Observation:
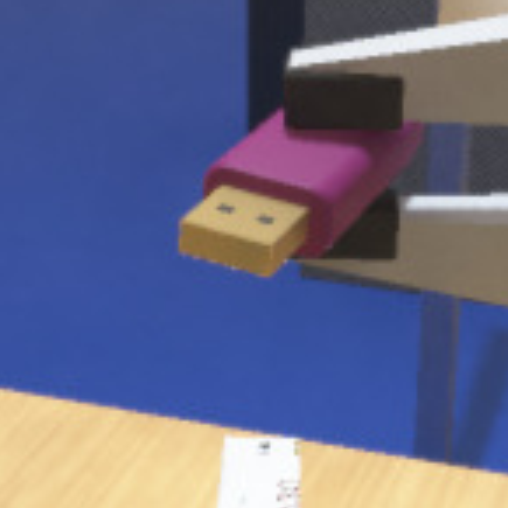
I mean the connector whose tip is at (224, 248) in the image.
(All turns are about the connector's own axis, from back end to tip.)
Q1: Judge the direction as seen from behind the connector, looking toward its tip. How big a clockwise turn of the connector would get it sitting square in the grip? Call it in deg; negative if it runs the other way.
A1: +6

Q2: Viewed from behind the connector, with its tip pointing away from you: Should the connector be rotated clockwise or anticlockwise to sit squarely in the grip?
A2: Clockwise

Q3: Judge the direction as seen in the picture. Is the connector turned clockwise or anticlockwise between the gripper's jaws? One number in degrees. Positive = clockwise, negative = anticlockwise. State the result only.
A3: +6
